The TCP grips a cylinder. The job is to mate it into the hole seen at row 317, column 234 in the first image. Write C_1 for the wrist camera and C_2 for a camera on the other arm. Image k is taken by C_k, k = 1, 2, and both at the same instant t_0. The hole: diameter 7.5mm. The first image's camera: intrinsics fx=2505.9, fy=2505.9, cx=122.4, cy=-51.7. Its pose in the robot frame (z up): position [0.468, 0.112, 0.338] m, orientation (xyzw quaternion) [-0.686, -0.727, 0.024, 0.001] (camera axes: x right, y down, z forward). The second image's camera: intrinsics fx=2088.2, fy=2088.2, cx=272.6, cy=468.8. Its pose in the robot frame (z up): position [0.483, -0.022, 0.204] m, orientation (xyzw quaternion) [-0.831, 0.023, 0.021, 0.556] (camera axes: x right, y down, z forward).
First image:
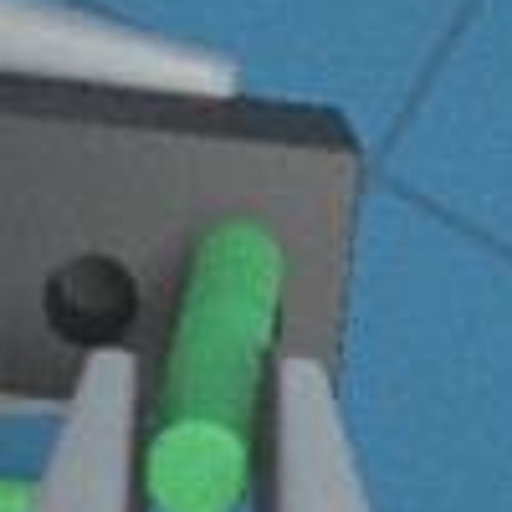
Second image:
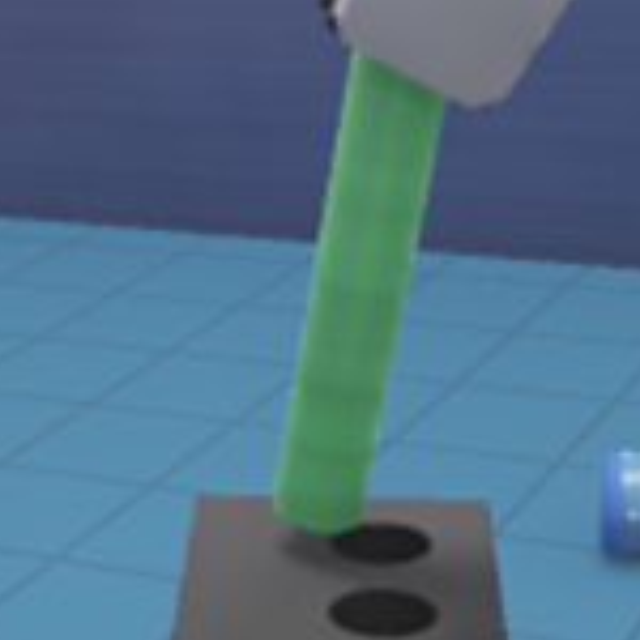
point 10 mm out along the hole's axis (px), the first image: (235, 340)
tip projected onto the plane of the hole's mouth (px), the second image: (315, 542)
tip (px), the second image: (316, 513)
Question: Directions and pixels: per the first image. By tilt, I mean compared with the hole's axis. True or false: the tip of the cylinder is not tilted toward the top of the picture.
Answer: False
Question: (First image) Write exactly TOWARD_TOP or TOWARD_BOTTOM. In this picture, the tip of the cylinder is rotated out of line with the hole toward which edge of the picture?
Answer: TOWARD_TOP
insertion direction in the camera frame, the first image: [0.04, -0.03, 1.00]
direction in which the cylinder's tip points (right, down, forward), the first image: [0.11, -0.18, 0.98]
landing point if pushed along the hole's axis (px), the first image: (239, 257)
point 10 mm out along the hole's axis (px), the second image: (384, 414)
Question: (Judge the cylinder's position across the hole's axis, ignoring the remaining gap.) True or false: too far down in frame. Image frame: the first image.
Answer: False
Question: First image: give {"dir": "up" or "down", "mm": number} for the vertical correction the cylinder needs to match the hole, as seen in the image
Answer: {"dir": "down", "mm": 4.7}
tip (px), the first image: (239, 262)
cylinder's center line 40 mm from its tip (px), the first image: (200, 456)
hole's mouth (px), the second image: (380, 542)
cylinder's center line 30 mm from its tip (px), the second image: (392, 114)
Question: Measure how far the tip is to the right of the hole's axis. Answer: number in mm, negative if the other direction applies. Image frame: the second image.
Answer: -4.7
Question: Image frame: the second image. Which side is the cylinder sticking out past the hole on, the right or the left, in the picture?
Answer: left
